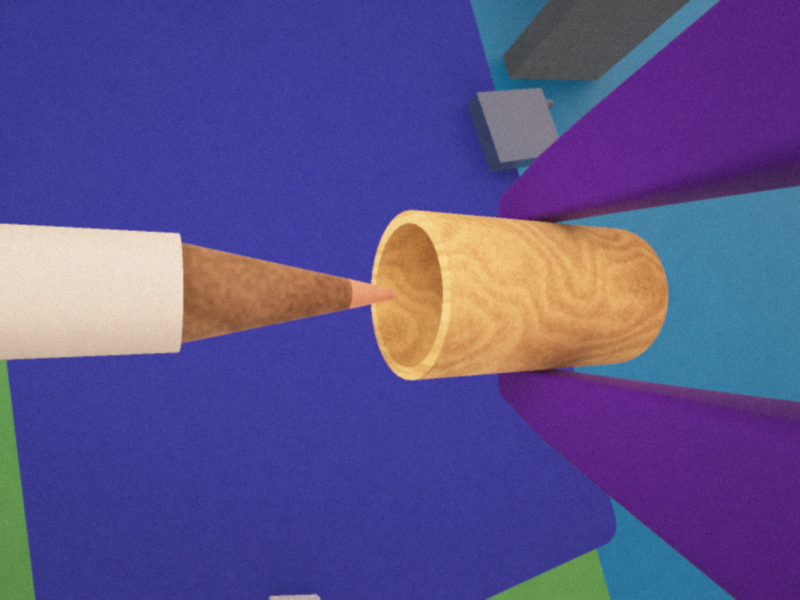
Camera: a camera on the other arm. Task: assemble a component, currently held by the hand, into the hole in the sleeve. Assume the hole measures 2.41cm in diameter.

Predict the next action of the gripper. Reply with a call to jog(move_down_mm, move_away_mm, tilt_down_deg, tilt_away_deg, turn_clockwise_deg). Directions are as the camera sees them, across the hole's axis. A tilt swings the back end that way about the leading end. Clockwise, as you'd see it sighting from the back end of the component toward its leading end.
jog(0.1, 0.2, 0, 0, 0)
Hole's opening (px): (405, 295)
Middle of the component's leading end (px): (393, 294)
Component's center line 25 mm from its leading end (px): (236, 293)
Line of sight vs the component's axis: 64°
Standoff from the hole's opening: 2.3 mm
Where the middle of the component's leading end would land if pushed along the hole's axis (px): (405, 294)
